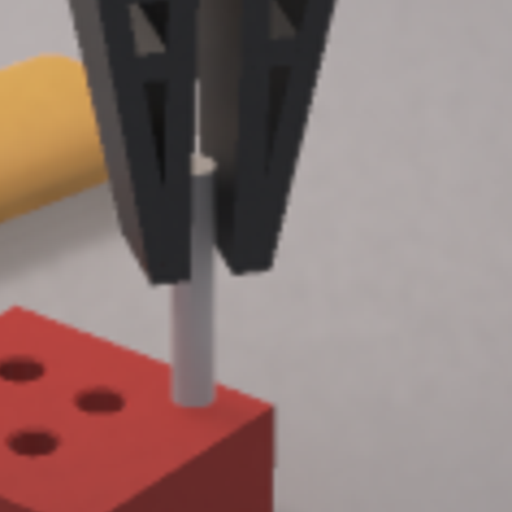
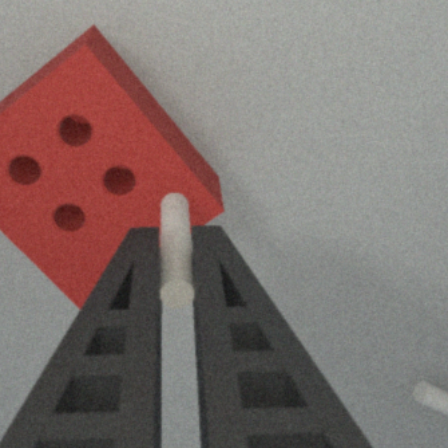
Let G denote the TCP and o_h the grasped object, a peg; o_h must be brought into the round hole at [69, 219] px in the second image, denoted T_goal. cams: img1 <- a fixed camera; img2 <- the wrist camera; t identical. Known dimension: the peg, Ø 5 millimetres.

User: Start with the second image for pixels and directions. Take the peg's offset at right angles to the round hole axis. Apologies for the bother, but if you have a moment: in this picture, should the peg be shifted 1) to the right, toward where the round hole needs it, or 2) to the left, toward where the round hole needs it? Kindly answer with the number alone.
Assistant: 2
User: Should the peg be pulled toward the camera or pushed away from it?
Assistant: pushed
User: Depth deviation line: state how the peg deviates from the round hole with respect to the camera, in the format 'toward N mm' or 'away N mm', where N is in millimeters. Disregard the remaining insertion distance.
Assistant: toward 6 mm
